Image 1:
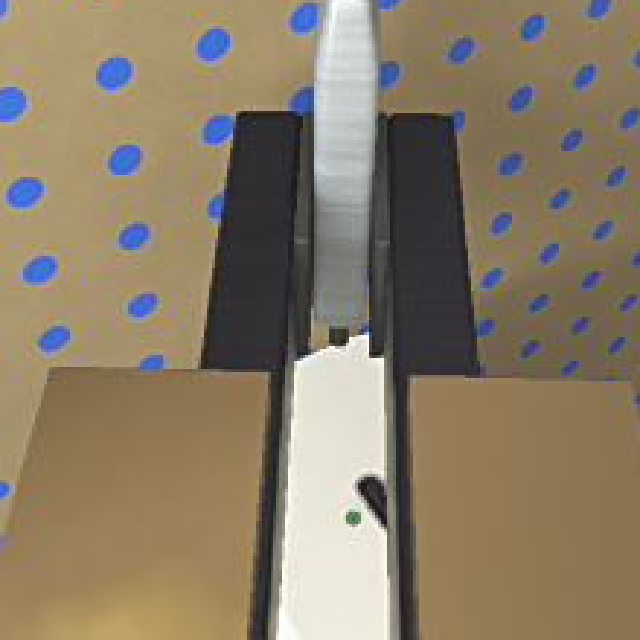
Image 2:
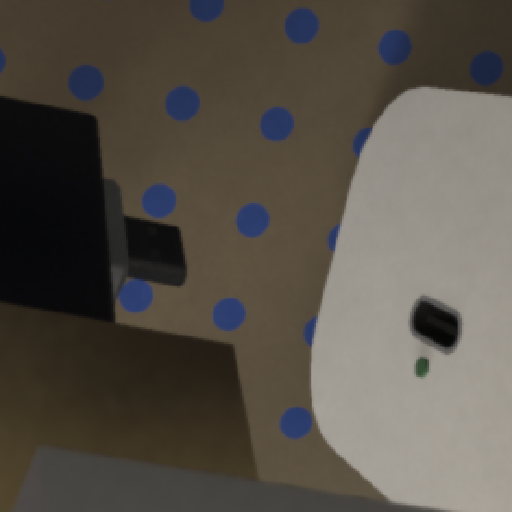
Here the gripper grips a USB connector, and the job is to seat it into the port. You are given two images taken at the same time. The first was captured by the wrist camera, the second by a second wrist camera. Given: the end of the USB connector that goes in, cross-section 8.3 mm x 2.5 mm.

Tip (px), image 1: (339, 323)
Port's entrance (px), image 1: (382, 503)
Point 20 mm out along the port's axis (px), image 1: (389, 404)
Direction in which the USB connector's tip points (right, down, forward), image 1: [-0.01, 0.76, 0.65]
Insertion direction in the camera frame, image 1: [-0.01, 0.76, 0.65]
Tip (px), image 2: (180, 256)
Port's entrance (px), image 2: (435, 324)
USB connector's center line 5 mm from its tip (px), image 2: (134, 247)
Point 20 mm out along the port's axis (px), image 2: (239, 287)
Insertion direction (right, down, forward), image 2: [0.98, 0.18, 0.12]
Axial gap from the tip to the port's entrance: 22.7 mm
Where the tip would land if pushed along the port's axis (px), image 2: (383, 294)
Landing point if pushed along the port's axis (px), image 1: (336, 438)
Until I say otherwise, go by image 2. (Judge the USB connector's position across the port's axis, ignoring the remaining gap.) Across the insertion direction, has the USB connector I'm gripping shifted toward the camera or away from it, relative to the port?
It has shifted away from the camera.
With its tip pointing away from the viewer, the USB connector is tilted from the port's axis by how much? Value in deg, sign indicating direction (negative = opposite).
0
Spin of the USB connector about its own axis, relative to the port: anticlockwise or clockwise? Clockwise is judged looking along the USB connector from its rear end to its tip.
Clockwise
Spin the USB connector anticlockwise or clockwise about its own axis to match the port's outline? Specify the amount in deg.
Anticlockwise, 32°
